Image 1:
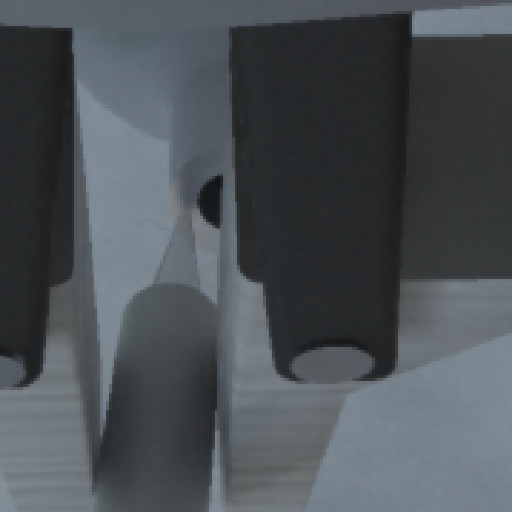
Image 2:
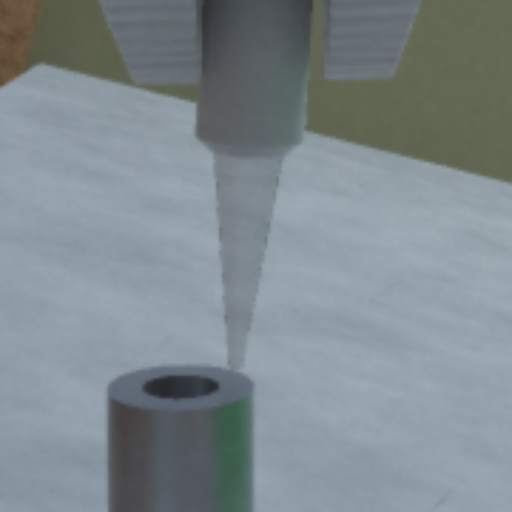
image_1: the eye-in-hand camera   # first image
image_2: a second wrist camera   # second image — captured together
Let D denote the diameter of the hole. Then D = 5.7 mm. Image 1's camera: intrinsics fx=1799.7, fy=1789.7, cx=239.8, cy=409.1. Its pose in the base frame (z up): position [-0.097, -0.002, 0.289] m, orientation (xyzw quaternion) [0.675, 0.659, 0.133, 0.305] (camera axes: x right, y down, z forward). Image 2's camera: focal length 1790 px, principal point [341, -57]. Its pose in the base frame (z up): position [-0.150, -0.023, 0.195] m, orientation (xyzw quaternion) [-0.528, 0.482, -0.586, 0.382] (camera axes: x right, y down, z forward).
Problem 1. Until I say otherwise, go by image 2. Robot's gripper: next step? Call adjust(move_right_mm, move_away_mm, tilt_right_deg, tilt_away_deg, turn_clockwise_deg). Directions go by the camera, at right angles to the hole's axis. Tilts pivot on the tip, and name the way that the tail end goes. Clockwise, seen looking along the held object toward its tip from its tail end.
adjust(-4.0, -0.9, -4, 0, 0)
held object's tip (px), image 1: [184, 218]
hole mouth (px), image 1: [230, 202]
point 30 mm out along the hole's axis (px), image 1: [240, 401]
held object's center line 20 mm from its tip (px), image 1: [169, 345]
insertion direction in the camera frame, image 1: [-0.03, -0.58, 0.81]
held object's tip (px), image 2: [235, 367]
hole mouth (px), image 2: [180, 386]
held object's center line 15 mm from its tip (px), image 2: [247, 167]
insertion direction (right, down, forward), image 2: [0.00, 1.00, 0.06]
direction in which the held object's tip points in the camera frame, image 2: [-0.06, 1.00, 0.06]
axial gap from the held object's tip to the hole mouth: 1.1 mm
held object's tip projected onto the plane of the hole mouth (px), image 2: [235, 381]
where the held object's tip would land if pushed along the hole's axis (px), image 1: [184, 212]
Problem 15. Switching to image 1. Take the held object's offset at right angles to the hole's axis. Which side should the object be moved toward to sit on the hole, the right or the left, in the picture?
right
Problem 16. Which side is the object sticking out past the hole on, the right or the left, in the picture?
left
